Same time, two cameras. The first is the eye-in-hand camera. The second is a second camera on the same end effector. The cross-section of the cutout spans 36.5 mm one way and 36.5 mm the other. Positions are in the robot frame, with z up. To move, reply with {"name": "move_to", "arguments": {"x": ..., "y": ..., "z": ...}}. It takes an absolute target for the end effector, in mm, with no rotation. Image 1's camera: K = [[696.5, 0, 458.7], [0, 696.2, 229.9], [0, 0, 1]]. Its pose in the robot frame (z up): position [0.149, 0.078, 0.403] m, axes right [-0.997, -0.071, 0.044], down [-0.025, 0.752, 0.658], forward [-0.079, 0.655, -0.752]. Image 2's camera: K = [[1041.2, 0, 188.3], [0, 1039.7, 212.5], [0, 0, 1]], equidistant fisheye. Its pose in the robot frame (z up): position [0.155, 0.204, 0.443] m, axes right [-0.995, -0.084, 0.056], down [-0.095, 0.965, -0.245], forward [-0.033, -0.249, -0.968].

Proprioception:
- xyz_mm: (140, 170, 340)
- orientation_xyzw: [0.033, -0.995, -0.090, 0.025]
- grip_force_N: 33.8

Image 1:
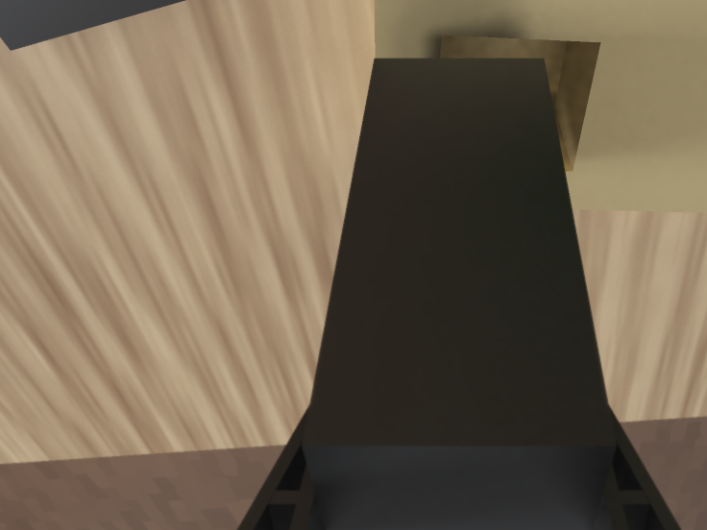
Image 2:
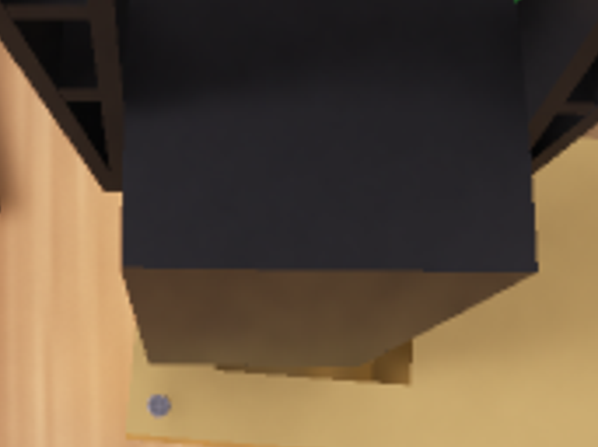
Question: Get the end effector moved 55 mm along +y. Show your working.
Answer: Now at (140, 170, 340)
Move by (0, 55, 0)
x: 140 + 0 = 140
y: 170 + 55 = 225
z: 340 + 0 = 340
=> {"name": "move_to", "arguments": {"x": 140, "y": 225, "z": 340}}
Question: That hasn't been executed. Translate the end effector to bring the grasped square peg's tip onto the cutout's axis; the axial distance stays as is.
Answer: {"name": "move_to", "arguments": {"x": 127, "y": 170, "z": 340}}
